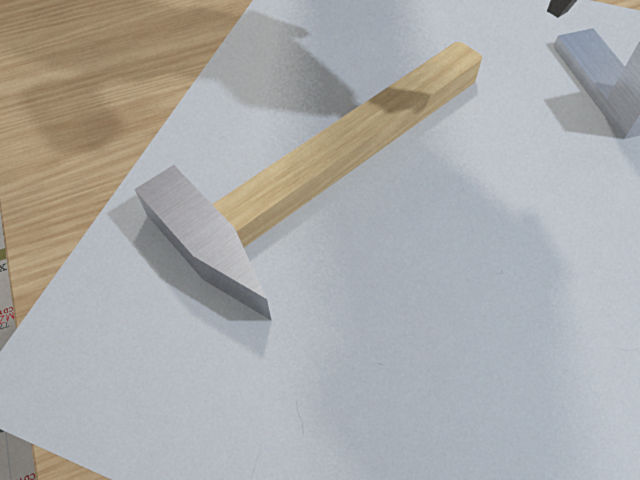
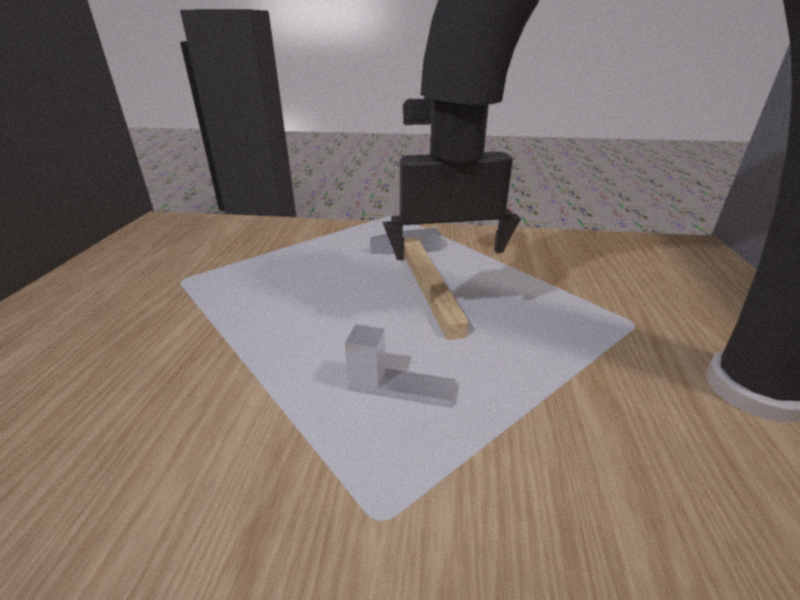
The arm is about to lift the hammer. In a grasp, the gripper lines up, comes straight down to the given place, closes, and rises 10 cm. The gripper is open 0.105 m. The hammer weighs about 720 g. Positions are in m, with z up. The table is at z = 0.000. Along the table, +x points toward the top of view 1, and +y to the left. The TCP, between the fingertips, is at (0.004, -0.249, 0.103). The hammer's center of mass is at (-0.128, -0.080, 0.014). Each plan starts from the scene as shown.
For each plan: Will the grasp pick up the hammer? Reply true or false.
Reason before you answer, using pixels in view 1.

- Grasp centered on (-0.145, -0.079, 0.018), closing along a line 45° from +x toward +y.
Open fingertips: (166, 194) and (274, 295)
Their height above the table: 0.018 m
Way in: a finger hits the hammer at (154, 184).
Answer: false

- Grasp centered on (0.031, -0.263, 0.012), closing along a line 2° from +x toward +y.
Open fingertips: (461, 11) and (484, 102)
Their height above the table: 0.012 m
Way in: clear.
The fingers overlap it by 0.010 m from their tips.
They only catch its edge, so the first finger pushes it aside.
Answer: false
